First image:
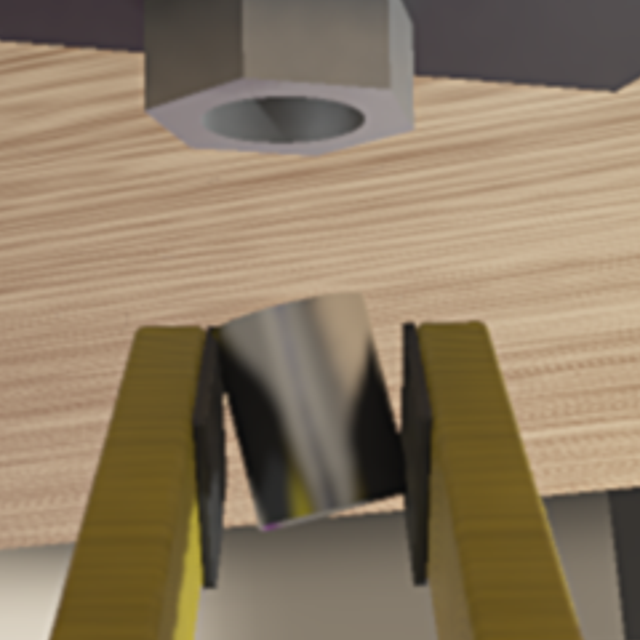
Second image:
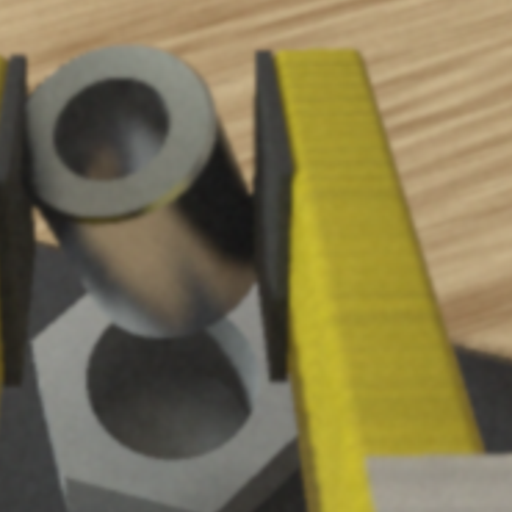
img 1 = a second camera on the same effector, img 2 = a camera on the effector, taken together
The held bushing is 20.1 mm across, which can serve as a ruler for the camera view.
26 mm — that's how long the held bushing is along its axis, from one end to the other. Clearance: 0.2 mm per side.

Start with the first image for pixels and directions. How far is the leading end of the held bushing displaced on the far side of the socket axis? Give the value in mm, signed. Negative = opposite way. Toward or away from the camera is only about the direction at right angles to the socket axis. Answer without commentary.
+4.3
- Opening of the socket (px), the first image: [283, 121]
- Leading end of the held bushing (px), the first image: [286, 314]
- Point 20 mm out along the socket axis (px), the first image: [285, 280]
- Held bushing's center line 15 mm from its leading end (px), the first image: [316, 429]
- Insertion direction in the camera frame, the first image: [-0.02, -1.00, 0.08]
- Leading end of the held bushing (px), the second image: [173, 251]
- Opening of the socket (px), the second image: [172, 377]
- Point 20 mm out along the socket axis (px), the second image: [173, 302]
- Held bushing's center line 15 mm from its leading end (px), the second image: [138, 183]
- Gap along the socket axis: 23.6 mm
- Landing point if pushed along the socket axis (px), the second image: [171, 344]
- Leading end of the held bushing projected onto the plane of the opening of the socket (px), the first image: [283, 131]
